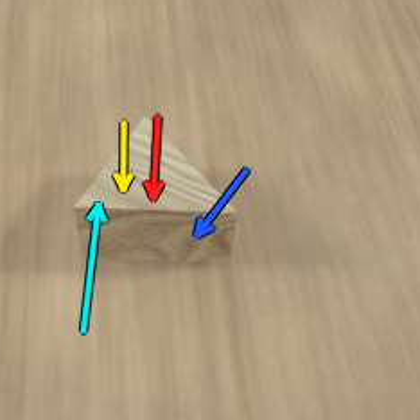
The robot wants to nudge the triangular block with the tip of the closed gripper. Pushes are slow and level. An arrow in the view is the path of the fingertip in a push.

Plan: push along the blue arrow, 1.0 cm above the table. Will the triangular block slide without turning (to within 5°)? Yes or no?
No

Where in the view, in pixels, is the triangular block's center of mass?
(151, 203)
